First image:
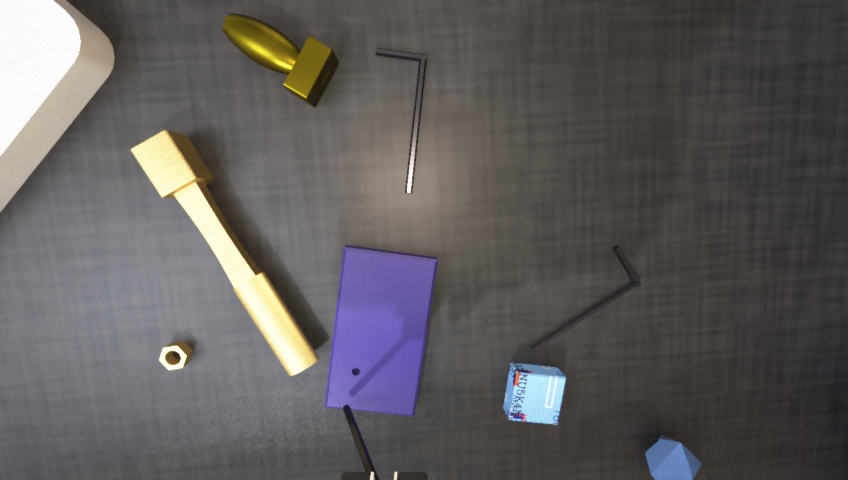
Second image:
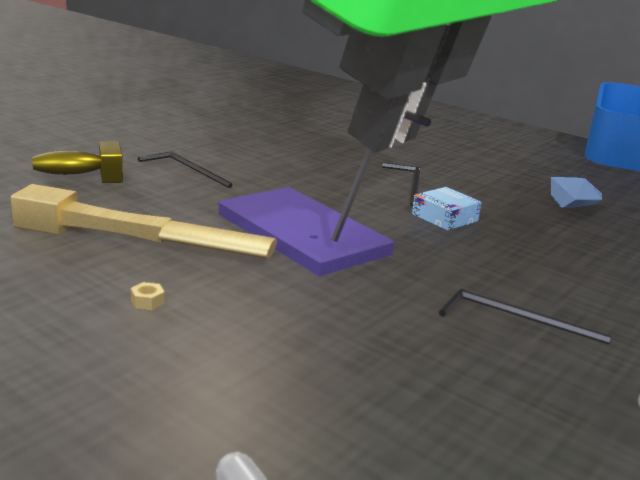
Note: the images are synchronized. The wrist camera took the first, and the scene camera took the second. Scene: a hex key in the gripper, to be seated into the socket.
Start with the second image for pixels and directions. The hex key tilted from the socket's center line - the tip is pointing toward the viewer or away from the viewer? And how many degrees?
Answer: Toward, 15°
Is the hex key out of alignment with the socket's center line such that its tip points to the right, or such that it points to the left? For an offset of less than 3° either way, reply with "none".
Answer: Left
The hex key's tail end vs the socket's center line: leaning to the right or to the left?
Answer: Right
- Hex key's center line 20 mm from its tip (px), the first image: (358, 439)
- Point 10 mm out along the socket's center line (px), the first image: (352, 383)
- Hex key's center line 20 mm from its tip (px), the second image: (353, 191)
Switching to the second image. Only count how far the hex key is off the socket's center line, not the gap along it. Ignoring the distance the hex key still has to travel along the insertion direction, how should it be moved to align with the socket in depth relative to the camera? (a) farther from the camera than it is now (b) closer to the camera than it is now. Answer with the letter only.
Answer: a
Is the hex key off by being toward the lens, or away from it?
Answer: Toward the lens, 11.3 mm.
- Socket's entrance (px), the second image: (313, 236)
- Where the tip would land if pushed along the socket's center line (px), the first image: (347, 401)
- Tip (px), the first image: (346, 407)
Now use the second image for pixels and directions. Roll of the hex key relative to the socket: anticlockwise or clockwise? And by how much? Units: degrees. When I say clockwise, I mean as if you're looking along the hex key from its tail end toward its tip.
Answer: Hard to tell from this view: somewhere between 6° anticlockwise and 39° anticlockwise. I'd look again from closer, or from another side.
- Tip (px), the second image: (334, 240)
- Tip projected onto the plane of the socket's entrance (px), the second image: (333, 250)
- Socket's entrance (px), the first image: (355, 371)
